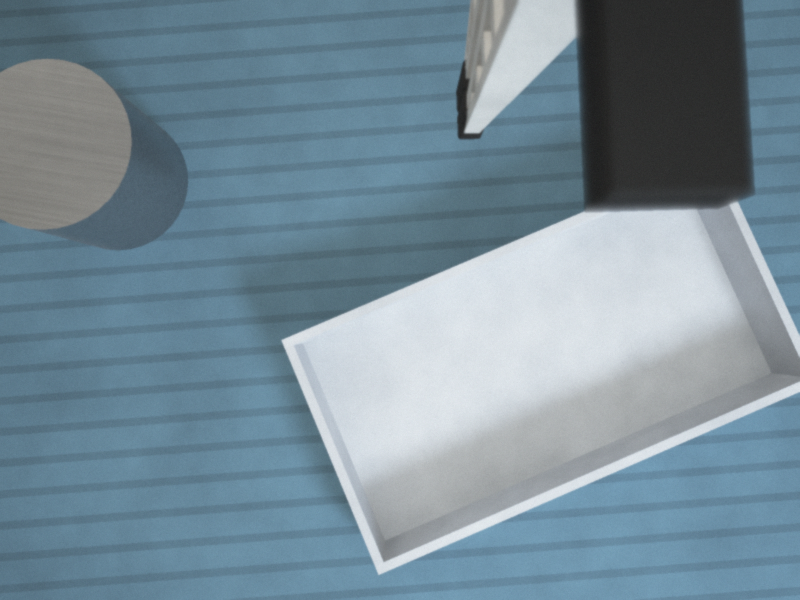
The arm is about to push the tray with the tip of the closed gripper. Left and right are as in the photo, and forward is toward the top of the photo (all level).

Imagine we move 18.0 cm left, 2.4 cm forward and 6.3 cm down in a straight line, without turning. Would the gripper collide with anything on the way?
Yes
